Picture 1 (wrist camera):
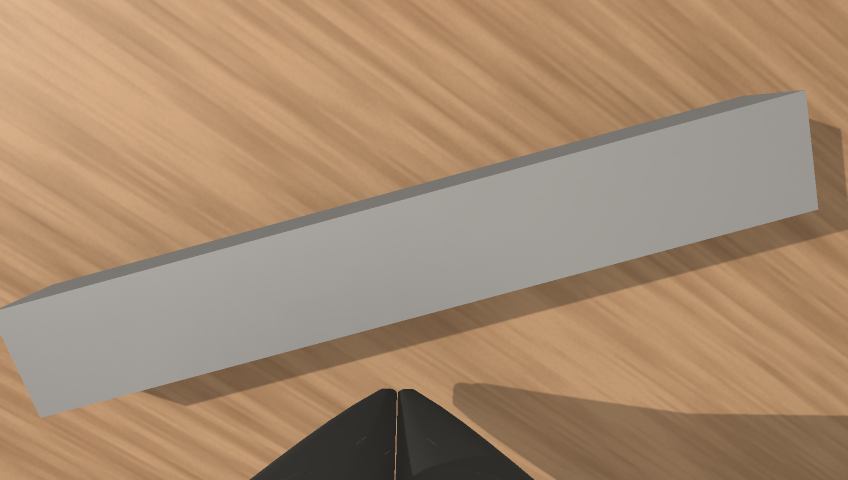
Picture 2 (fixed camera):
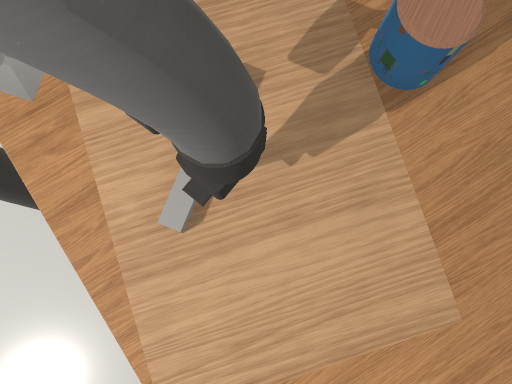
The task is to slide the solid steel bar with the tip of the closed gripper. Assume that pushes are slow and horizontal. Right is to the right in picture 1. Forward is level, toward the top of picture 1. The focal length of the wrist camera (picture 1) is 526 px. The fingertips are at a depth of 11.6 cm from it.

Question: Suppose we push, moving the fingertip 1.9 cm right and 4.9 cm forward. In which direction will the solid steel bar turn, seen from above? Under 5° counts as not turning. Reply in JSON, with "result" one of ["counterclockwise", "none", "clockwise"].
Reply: {"result": "counterclockwise"}

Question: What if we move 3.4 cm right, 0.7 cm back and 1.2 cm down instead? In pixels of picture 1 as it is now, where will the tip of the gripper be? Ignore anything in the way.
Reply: [534, 398]
